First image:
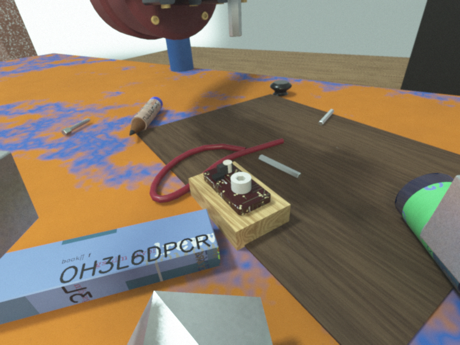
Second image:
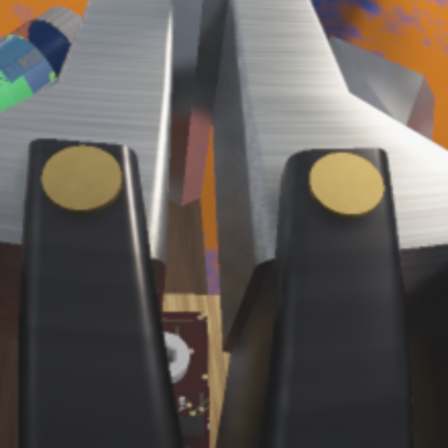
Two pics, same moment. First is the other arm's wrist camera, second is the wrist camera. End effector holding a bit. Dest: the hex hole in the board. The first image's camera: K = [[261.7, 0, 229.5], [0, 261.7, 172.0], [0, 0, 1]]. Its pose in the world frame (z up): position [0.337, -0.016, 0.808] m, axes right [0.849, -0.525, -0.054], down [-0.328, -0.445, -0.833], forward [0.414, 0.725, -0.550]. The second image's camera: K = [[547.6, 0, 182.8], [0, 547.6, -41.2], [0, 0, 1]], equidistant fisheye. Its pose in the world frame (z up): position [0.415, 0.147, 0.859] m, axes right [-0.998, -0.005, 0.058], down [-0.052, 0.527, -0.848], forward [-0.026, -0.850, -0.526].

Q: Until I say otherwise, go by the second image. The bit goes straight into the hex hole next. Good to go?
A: Yes. It's lined up and straight, so push it straight in.
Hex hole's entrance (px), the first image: (240, 177)
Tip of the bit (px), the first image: (235, 36)
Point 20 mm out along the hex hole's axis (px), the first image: (239, 150)
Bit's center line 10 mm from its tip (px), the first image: (234, 11)
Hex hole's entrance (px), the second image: (163, 355)
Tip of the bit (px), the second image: (181, 189)
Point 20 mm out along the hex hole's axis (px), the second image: (166, 331)
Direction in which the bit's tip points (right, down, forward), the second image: [-0.06, 0.85, 0.52]
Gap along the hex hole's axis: 82.0 mm
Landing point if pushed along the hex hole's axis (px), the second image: (163, 355)
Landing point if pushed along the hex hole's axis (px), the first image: (240, 177)
